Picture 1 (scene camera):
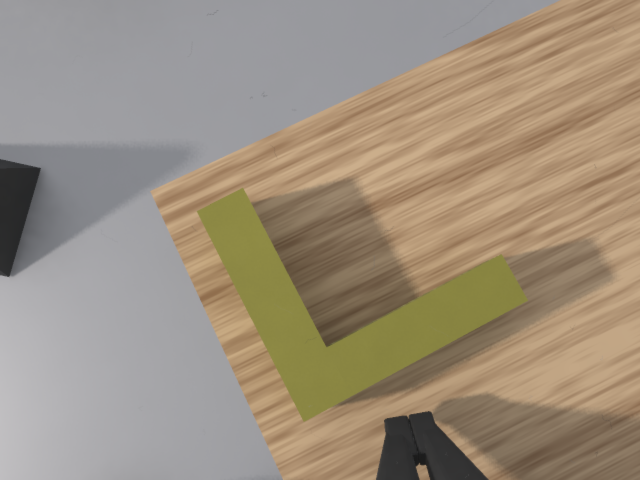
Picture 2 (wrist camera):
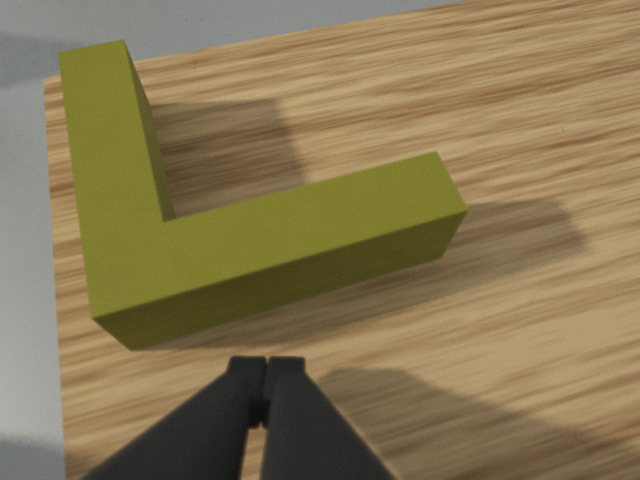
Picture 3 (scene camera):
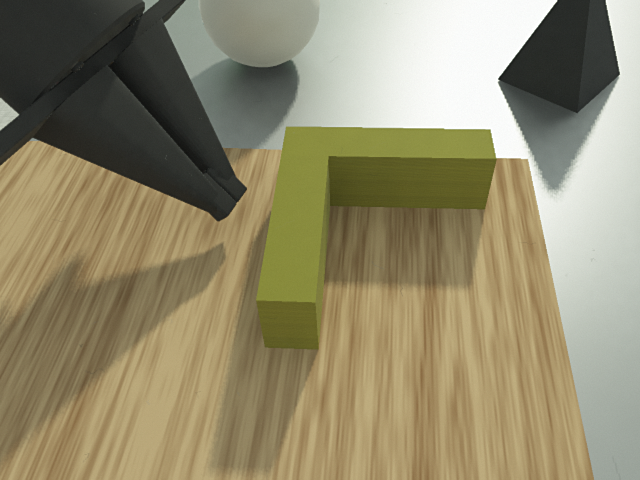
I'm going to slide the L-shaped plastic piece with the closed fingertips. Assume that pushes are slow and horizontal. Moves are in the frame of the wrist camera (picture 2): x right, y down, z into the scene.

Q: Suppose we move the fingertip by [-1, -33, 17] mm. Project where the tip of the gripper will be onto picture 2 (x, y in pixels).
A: [271, 238]

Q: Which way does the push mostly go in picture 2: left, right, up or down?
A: up

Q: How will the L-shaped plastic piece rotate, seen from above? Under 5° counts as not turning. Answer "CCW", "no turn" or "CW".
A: CCW

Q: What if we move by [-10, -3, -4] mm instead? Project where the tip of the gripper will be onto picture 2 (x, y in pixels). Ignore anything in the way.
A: [225, 363]

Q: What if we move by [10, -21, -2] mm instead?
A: [308, 284]

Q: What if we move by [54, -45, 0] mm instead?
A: [486, 186]
